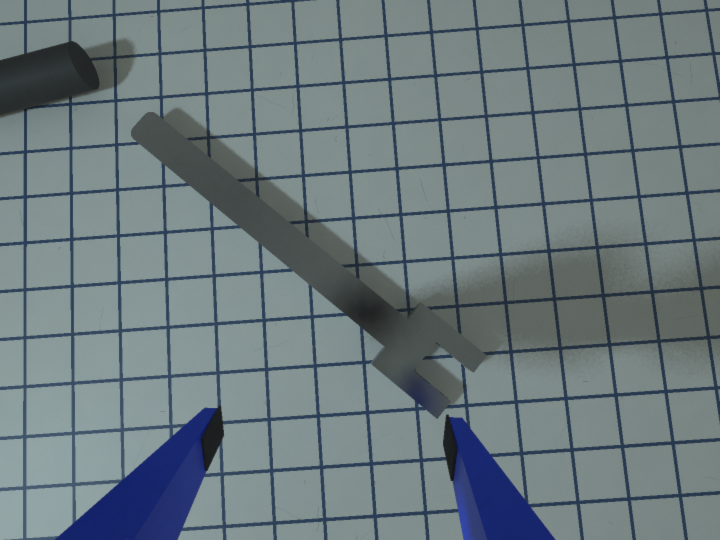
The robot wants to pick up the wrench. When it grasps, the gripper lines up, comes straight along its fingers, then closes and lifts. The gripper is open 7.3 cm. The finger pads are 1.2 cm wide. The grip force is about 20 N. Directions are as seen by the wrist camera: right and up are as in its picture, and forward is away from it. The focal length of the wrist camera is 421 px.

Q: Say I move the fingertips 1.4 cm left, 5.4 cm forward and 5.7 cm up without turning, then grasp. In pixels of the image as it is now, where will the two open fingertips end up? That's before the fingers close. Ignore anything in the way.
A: [231, 254] and [390, 259]

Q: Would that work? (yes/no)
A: no

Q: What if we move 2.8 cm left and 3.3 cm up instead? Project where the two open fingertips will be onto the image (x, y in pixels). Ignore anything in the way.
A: [137, 319] and [358, 327]

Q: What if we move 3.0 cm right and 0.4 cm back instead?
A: [312, 424] and [541, 433]

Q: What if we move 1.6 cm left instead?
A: [174, 420] and [395, 429]

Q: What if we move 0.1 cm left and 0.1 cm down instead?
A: [219, 424] and [440, 433]

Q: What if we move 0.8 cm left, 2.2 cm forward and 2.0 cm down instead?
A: [221, 452] and [412, 459]

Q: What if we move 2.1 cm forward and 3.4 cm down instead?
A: [241, 490] and [432, 498]
